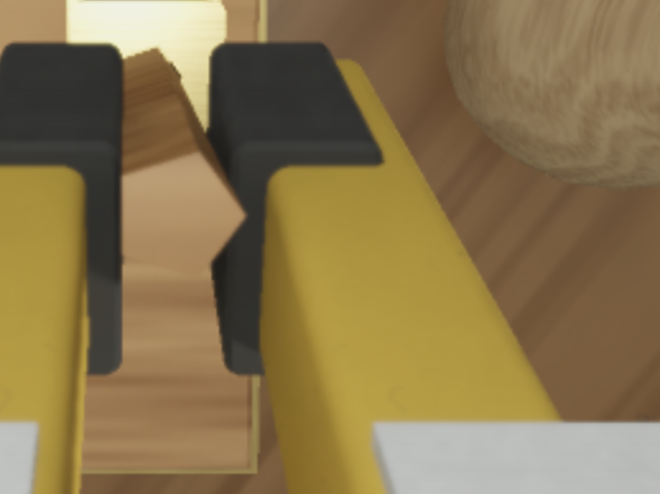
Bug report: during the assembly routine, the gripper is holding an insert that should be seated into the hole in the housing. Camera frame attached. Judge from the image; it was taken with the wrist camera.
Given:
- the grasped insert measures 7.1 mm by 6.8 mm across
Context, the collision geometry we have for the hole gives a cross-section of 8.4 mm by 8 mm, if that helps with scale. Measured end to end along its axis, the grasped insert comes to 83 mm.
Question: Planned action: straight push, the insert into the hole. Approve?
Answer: Yes. It's lined up and straight, so push it straight in.
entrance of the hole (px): (147, 76)
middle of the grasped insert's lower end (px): (148, 75)
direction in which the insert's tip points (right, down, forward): [0.00, -0.17, 0.99]
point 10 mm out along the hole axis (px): (149, 84)
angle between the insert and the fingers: 14°
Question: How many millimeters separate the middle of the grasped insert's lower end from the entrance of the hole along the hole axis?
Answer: Unclear when looking along the axis: probably 0 to 12 mm. A side view would help.
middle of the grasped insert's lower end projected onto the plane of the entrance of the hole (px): (147, 74)
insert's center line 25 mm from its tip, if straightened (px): (152, 97)
